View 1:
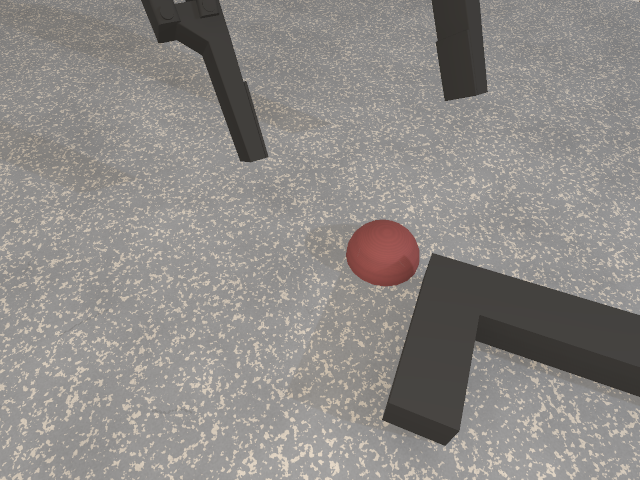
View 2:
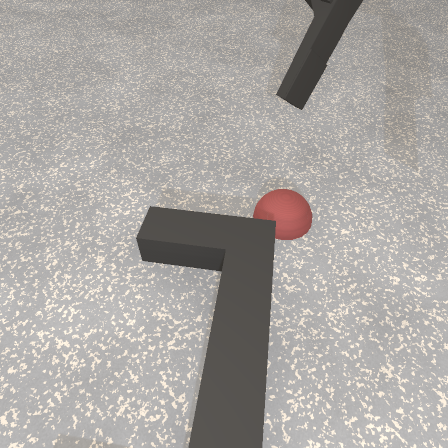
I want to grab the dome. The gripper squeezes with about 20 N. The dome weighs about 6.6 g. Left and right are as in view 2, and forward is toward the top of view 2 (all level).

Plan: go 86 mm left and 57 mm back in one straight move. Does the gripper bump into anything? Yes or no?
No
